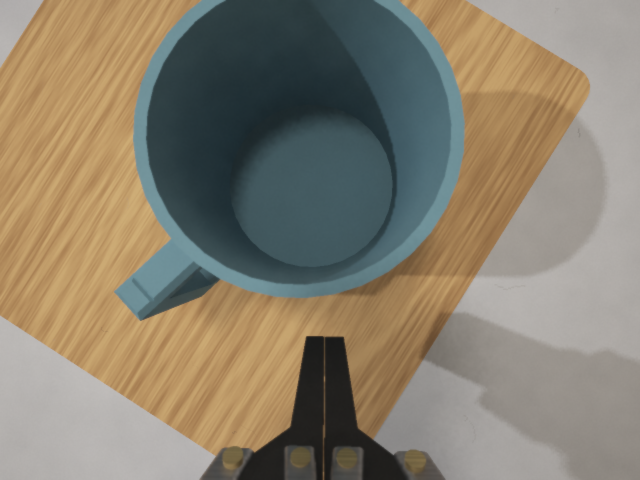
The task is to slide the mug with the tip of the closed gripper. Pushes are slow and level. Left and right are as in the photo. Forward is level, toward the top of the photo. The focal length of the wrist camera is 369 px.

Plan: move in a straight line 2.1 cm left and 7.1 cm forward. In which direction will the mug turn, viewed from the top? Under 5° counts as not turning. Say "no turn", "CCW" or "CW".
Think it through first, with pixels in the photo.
The push goes from (324, 364) to (266, 166).
In the photo, it goes mostly up.
The center of mass is at (296, 181). Projected to the push's height, it's at (293, 173).
The push's line passes left of the center of mass.
Pushing up, left of the center of mass, turns it clockwise.
Answer: CW
